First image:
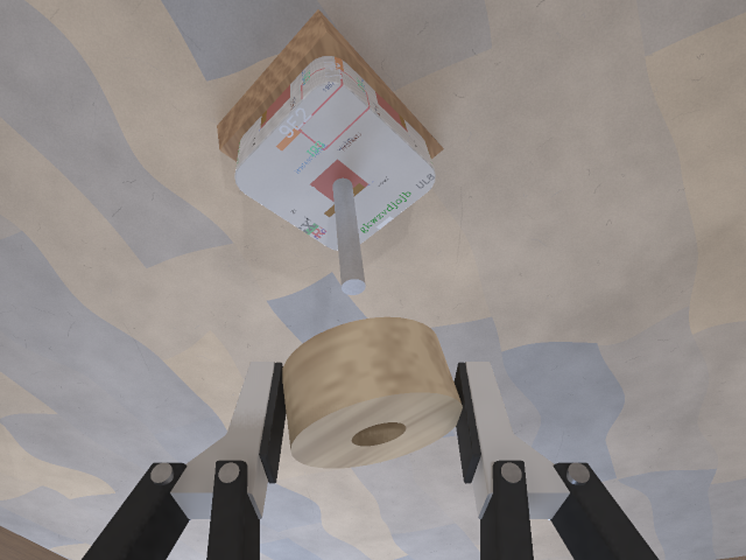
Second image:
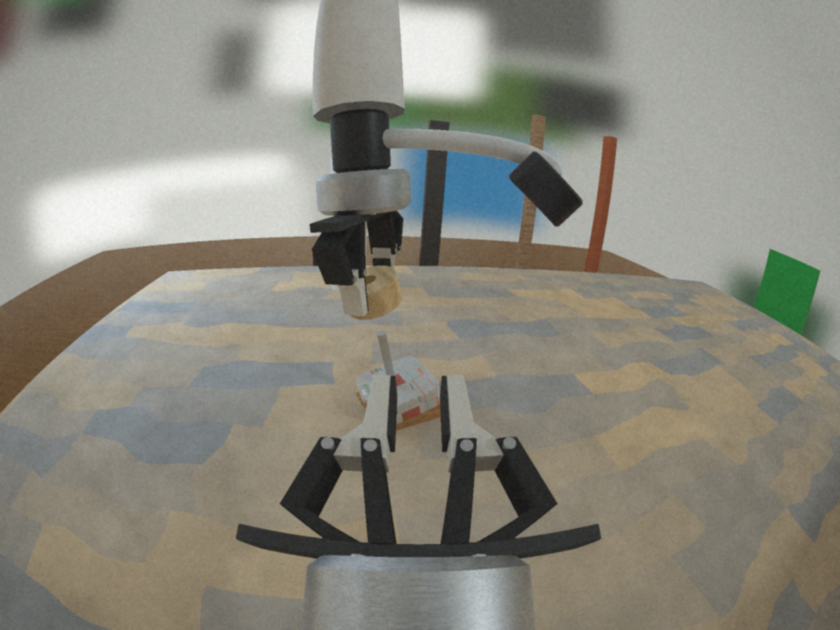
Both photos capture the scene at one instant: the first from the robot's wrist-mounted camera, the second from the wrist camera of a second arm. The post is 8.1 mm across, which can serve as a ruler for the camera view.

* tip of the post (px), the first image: [353, 287]
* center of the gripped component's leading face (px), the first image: [362, 362]
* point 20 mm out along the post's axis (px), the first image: [359, 336]
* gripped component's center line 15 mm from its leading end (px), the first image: [373, 411]
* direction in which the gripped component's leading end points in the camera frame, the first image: [-0.22, -0.76, 0.62]
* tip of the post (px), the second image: [381, 333]
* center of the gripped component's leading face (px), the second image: [374, 302]
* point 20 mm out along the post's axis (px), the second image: [377, 312]
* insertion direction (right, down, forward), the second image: [0.12, 0.87, 0.48]
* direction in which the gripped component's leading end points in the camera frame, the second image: [0.21, 0.81, 0.55]
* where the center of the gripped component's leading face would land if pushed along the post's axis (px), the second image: [381, 333]
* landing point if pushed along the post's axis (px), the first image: [353, 287]
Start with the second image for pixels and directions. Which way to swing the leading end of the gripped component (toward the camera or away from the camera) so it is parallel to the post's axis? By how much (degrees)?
4° toward
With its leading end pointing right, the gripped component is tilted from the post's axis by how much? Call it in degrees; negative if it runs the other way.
6
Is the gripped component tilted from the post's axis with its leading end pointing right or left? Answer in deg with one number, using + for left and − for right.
-6
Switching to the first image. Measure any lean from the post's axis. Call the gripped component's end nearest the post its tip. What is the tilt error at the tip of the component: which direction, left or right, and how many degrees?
Left, 6°
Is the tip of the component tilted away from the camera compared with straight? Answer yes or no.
no
